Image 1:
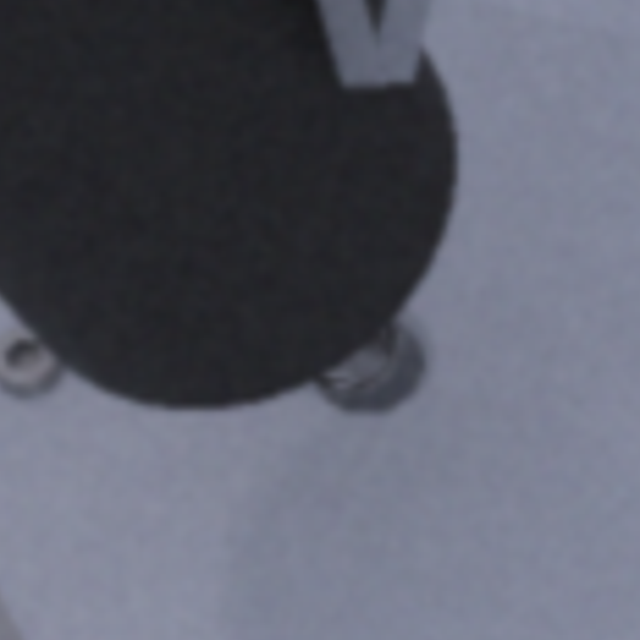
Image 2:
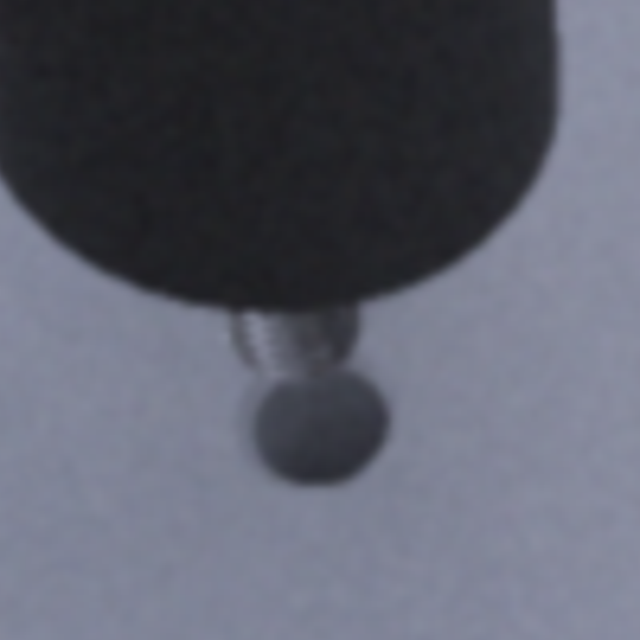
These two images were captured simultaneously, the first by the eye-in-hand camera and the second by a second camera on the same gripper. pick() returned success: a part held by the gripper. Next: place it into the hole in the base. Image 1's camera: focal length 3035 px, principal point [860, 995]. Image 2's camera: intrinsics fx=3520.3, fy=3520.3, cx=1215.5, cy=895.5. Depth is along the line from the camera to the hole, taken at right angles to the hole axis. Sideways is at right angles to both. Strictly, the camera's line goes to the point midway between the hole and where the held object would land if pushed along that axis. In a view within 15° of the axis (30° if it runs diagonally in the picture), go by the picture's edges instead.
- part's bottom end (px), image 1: [352, 347]
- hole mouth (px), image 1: [365, 358]
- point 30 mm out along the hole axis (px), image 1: [293, 110]
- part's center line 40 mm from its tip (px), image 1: [122, 57]
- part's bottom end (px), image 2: [294, 331]
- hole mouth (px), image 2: [317, 419]
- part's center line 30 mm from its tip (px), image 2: [263, 4]
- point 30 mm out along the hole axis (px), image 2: [183, 161]
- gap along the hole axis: 6.0 mm
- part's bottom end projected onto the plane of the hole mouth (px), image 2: [318, 378]
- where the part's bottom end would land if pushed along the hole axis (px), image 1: [365, 391]

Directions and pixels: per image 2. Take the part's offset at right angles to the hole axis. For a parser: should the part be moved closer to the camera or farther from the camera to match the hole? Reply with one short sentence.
It should be moved closer to the camera.

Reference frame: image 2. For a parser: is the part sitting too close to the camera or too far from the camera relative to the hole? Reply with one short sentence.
It is too far from the camera.

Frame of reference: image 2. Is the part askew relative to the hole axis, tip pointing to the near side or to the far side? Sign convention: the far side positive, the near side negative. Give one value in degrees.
-1

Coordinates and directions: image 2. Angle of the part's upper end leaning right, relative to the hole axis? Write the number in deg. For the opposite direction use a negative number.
12

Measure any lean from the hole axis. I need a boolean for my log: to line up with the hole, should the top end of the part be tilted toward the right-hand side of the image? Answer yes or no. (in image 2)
no

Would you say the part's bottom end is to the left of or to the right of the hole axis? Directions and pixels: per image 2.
right

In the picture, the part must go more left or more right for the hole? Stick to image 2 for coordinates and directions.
More left
